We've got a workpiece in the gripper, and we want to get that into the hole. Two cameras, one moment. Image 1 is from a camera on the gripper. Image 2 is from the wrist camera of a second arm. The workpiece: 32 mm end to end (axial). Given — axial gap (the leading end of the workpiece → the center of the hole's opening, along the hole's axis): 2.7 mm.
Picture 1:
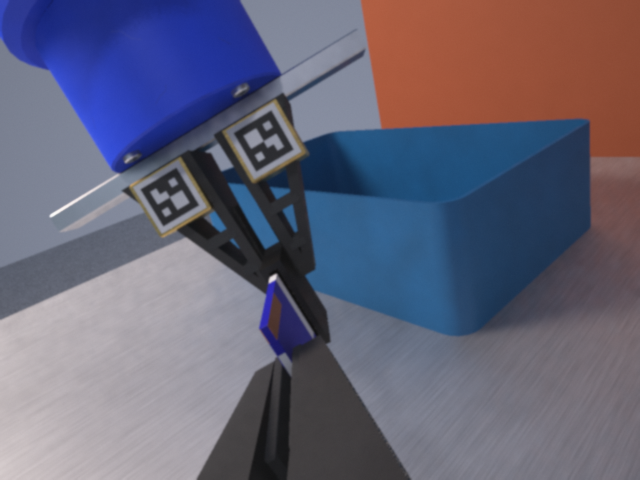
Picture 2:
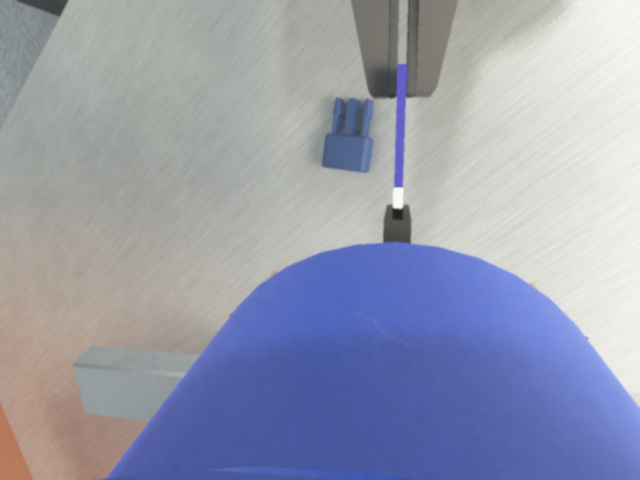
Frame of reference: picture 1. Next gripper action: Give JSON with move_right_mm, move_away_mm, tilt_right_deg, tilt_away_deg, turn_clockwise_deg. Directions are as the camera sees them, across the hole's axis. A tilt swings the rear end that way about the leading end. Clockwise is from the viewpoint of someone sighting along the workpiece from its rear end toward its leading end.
{"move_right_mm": 0.0, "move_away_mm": -0.1, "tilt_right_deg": 0, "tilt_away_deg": 0, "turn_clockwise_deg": 0}
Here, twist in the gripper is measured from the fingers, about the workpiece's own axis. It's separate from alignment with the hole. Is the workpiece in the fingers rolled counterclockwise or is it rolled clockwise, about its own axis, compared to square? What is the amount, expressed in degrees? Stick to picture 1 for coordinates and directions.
Clockwise, 1.5°
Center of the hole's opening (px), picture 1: (296, 307)
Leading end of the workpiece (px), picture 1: (296, 311)
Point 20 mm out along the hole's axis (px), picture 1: (295, 340)
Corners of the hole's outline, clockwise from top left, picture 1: (269, 273), (277, 269), (321, 339), (313, 344)
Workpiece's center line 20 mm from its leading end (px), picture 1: (294, 345)
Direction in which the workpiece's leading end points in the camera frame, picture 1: [-0.02, -0.24, 0.97]
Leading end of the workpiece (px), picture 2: (397, 201)
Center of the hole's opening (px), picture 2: (397, 211)
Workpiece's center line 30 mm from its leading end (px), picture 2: (401, 81)
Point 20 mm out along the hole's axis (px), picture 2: (399, 133)
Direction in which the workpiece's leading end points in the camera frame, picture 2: [0.01, 0.98, 0.21]
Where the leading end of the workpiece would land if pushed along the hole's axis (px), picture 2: (397, 211)
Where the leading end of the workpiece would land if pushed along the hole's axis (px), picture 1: (296, 307)
